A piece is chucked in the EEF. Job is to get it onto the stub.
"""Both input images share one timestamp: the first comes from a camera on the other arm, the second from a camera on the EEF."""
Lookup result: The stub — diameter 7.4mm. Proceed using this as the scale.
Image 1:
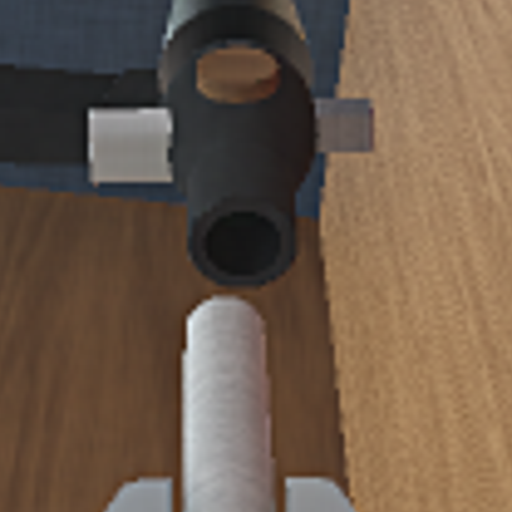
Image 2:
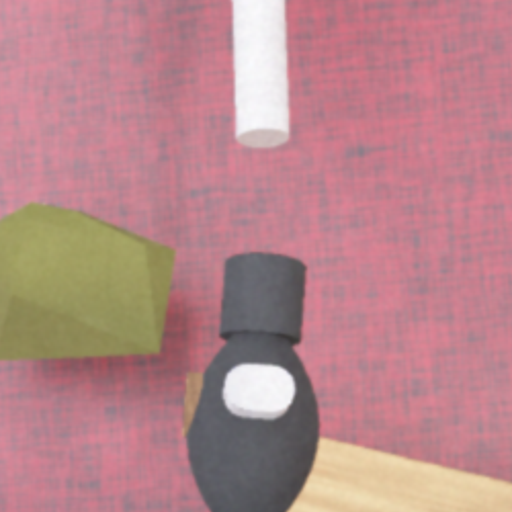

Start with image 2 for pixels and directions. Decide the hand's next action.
Swing the piece's tail end 6° right, pivoting on its leading end. Move the piece 2.0 mm to the near side. Then guide it straight on.
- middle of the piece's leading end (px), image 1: (242,244)
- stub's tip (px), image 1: (225,331)
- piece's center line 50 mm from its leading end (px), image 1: (233,25)
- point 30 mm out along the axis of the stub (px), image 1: (222,193)
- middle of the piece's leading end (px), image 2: (265,263)
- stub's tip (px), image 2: (263,137)
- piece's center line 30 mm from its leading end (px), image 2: (249,473)
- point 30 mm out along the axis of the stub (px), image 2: (269,345)
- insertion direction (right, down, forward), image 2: [-0.03, -0.99, 0.12]
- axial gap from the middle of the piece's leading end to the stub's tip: 17.7 mm
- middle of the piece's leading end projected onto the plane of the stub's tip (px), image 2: (262,143)
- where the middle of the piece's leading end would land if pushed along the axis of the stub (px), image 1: (246,330)
